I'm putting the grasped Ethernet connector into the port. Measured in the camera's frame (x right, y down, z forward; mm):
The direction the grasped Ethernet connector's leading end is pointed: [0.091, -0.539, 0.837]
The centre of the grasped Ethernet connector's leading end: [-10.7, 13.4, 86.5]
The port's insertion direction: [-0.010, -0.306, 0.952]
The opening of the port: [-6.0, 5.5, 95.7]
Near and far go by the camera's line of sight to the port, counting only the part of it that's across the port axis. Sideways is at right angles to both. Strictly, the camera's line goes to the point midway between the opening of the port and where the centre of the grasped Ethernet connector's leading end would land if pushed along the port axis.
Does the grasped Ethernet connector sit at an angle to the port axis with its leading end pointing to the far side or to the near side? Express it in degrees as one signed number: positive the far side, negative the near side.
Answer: -16
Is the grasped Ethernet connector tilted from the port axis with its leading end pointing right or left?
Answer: right
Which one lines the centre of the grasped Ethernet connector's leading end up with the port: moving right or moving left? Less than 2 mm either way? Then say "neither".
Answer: right
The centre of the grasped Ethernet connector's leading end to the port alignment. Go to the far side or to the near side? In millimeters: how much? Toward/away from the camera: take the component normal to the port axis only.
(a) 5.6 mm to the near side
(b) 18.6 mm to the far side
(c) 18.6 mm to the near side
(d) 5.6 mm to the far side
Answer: a
